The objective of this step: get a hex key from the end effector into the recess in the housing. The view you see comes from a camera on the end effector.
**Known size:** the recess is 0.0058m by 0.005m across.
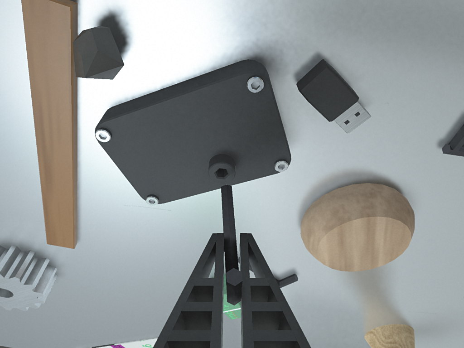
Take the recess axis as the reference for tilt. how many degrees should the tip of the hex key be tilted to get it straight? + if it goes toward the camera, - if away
-9°

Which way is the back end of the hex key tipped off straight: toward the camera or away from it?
The back end is tipped away from the camera.

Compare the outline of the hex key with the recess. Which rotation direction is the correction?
Counterclockwise

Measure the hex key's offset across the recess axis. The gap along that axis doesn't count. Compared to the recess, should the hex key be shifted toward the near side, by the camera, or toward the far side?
Toward the near side, 1.0 mm.

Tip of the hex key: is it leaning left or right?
Left.

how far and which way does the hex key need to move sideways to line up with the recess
2.2 mm left
